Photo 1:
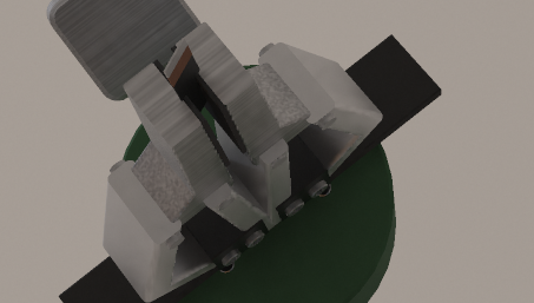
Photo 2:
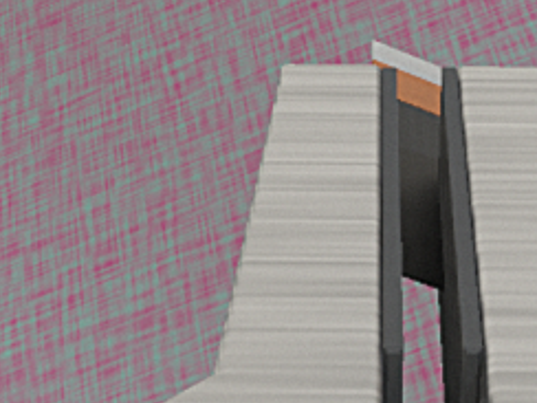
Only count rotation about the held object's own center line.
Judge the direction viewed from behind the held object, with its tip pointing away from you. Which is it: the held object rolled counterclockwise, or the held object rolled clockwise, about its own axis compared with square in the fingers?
Clockwise
